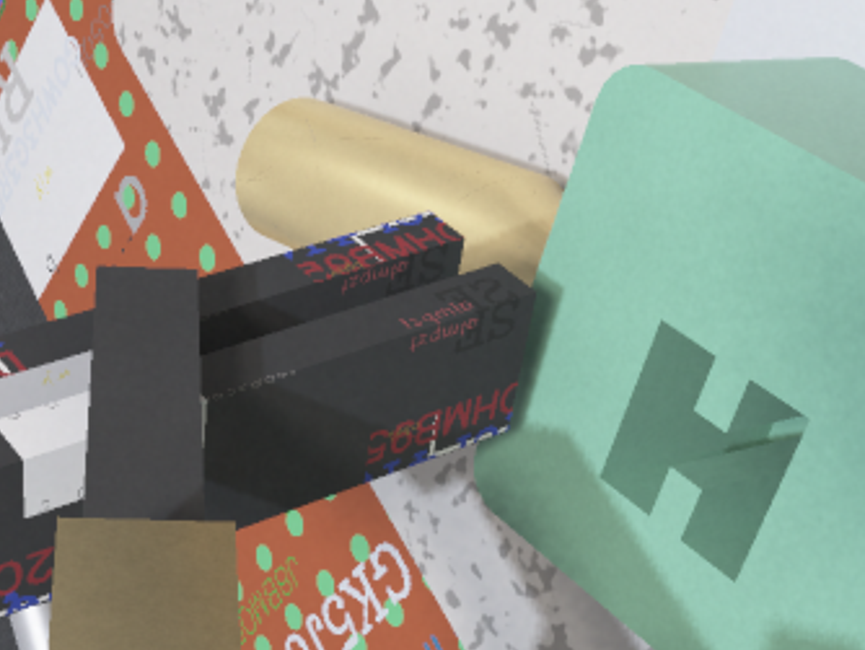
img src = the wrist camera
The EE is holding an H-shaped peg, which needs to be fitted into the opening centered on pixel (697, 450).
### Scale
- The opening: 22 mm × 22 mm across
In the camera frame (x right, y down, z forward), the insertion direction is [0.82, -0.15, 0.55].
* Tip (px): (468, 320)
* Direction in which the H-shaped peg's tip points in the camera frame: [0.86, -0.29, 0.42]
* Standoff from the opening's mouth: 7 mm
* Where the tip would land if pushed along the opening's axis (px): (508, 314)
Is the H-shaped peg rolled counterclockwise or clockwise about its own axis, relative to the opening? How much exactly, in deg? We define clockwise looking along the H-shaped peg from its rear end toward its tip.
1° clockwise
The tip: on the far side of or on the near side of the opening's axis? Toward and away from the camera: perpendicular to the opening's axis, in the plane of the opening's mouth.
Far side
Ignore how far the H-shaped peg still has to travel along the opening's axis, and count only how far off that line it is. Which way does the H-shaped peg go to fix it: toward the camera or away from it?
Toward the camera, 26 mm.
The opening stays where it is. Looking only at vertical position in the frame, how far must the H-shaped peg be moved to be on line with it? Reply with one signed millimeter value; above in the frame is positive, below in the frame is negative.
-20 mm
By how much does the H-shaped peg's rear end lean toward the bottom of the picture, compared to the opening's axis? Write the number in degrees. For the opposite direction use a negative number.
7
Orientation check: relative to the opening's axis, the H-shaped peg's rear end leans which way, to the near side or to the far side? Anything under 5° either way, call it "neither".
Far side
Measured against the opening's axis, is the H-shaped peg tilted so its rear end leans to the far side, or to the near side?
Far side
